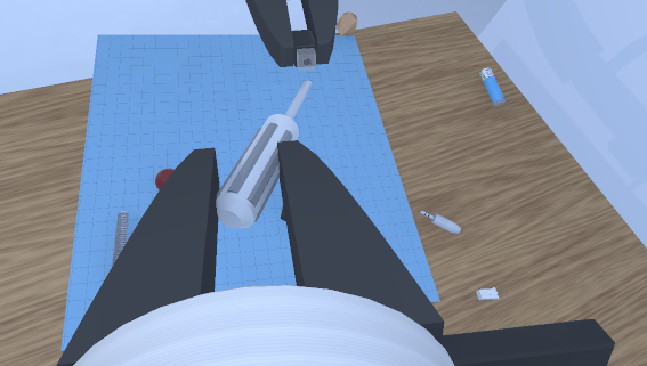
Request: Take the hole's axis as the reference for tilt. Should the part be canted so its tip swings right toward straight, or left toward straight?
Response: Left

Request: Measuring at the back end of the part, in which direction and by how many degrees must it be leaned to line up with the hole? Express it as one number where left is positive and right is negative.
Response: -25°

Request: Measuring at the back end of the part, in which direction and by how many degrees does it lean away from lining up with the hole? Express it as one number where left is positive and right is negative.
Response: +25°

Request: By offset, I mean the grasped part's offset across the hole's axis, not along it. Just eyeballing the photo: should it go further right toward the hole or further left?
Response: It should go further right.
